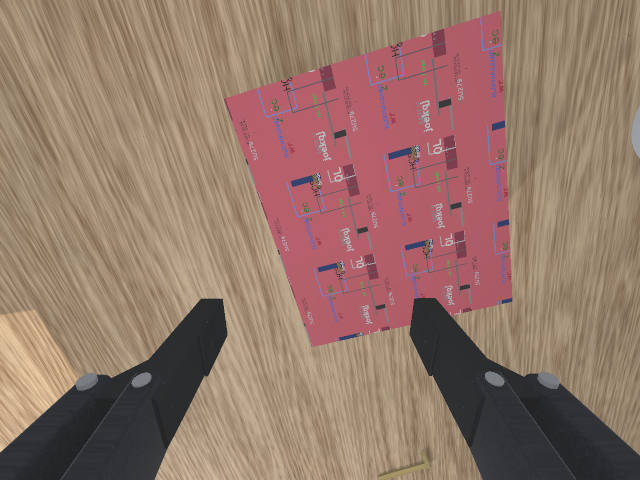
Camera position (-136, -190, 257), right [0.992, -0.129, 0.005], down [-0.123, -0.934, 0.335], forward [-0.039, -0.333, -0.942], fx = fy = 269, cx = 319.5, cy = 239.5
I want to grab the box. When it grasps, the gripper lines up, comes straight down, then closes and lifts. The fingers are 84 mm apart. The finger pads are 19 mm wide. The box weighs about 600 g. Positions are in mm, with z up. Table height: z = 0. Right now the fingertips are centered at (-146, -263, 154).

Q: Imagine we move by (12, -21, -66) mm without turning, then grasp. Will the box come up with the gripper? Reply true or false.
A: false

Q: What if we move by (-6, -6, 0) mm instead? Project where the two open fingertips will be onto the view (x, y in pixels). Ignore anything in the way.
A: (216, 330) and (399, 330)

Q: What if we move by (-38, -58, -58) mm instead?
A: (220, 342) and (335, 342)

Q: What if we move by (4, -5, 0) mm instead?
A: (237, 326) and (421, 325)

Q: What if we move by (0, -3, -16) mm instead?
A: (237, 303) and (401, 303)
